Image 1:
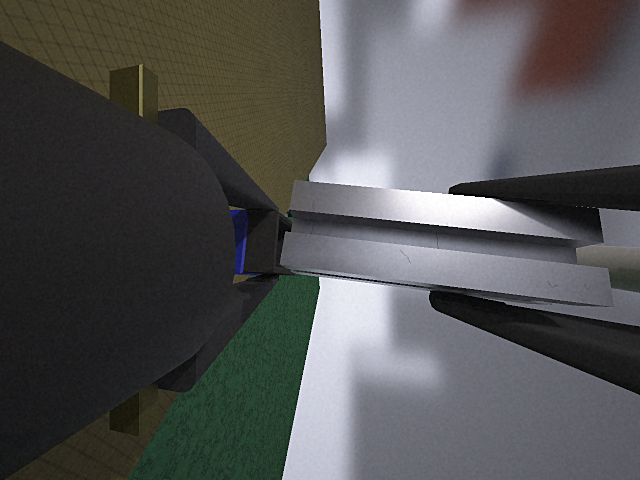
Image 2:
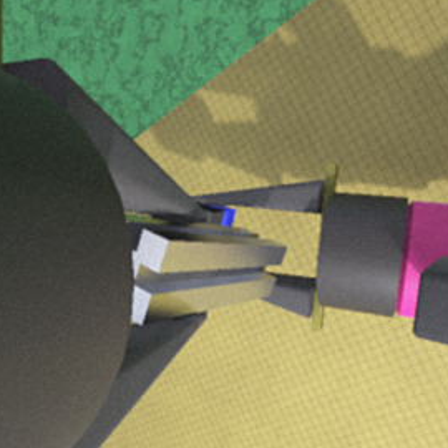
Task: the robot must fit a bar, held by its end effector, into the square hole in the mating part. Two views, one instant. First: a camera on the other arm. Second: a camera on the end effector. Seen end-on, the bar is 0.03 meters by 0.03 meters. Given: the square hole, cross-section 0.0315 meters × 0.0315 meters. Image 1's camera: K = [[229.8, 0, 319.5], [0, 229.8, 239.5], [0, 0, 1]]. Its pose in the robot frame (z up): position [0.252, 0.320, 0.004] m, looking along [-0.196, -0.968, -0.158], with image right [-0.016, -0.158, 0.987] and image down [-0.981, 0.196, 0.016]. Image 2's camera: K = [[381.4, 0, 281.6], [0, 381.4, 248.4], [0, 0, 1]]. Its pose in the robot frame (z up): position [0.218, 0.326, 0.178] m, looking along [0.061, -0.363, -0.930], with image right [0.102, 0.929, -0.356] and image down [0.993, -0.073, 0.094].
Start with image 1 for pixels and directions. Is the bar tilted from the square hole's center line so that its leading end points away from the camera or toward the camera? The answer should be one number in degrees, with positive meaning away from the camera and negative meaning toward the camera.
-9

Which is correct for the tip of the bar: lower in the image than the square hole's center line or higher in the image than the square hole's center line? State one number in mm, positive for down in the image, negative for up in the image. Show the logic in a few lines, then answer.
Leading end at (294, 232), square hole at (287, 246)
Gap along the axis ≈ 30.8 mm
Pushed straight in, it lands at (227, 233)
Its miss has a component of 12.3 px up in the image
Scale that way ≈ 1.74 px/mm
Offset = 12.3 / 1.74 = 7.1 mm
Final answer: -7.1

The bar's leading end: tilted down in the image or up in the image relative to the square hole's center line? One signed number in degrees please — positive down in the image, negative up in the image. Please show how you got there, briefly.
Leading end at (294, 232)
50 mm back along its center line: (423, 247)
If it were straight, that would be at (430, 230)
The difference has a component of 16.3 px down in the image
At about 2.76 px/mm, that's 16.3 / 2.76 = 5.9 mm
Its back end leans asin(5.9 / 50) = 7° that way, so its leading end points up in the image
Final answer: -7

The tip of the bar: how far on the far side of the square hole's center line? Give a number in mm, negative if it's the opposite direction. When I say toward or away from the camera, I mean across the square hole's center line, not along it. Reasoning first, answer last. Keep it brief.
Image 1: leading end at (294, 232), square hole at (287, 246)
Image 2: leading end at (256, 261), square hole at (180, 232)
Let g be the gap along the axis, d the offset away from image 1's camera, and s the offset downward in image 1
s ≈ -7.1 mm
In image 1 it looks 2.8 mm out along the axis: 0.93 g + 0.38 d + 0.01 s = 2.8
In image 2 it looks -39.2 mm out along the axis: 0.52 g + 0.83 d - 0.21 s = -39.2
Solving: g = 31.1 mm, d = -68.5 mm
Final answer: -68.5

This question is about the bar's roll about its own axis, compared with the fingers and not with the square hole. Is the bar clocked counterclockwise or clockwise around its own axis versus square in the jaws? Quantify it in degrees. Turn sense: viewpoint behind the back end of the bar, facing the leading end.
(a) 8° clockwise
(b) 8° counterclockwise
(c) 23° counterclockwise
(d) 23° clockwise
d
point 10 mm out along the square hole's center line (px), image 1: (300, 246)
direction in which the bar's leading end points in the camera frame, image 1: [-0.99, -0.11, 0.09]
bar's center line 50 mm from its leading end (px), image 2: (205, 263)
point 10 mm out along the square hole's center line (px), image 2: (172, 233)
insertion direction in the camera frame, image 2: [0.27, -0.12, 0.95]
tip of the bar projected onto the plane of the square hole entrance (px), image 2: (272, 254)

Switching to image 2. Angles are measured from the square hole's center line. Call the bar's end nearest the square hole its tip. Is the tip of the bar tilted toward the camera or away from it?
toward

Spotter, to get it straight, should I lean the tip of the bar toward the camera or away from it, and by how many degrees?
Away from the camera, 6°

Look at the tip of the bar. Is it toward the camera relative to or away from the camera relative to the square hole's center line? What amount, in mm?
toward, 61.7 mm

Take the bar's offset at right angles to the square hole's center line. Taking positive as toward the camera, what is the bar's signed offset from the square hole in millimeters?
+61.7 mm
